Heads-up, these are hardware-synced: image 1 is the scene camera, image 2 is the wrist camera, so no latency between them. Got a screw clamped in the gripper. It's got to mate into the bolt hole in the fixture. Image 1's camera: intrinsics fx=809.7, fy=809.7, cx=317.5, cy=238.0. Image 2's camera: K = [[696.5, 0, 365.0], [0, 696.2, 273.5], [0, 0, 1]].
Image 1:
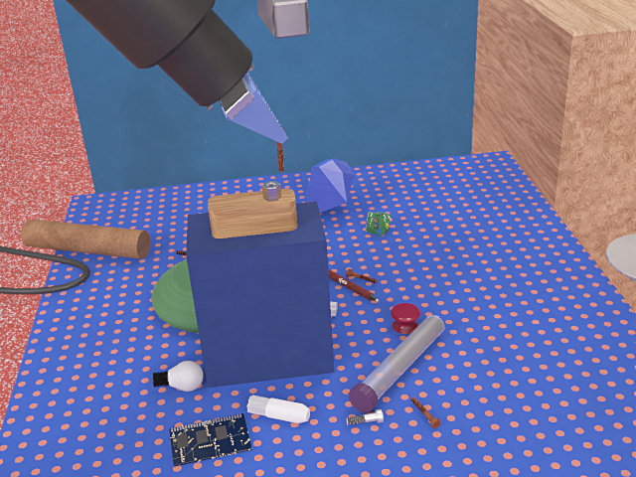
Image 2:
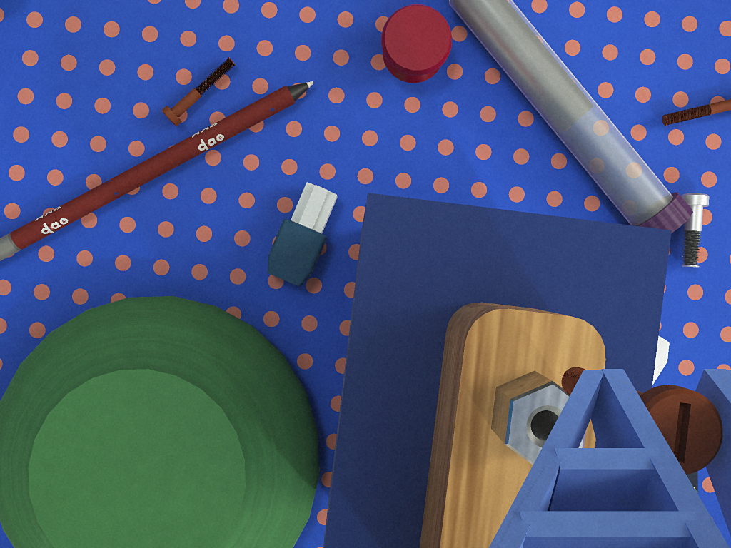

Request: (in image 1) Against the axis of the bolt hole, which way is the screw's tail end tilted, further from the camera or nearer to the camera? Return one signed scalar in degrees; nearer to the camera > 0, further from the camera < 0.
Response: -1
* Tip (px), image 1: [281, 170]
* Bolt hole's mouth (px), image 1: [271, 184]
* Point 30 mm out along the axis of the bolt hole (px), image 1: [267, 145]
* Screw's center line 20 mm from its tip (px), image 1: [279, 144]
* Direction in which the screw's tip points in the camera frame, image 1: [0.05, 0.87, 0.49]
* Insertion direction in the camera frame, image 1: [0.06, 0.86, 0.51]
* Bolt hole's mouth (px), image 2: [547, 426]
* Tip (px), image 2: [575, 381]
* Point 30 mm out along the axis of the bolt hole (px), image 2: [628, 492]
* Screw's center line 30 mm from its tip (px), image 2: [678, 430]
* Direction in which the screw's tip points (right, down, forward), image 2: [0.00, 0.01, 1.00]
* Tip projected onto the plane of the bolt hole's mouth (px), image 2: [554, 370]
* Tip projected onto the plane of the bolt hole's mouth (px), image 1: [282, 183]

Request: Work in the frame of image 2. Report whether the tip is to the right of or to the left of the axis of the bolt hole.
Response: Right

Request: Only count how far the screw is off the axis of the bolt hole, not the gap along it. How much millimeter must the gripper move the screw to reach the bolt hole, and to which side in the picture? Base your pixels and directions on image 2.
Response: 1.0 mm to the left
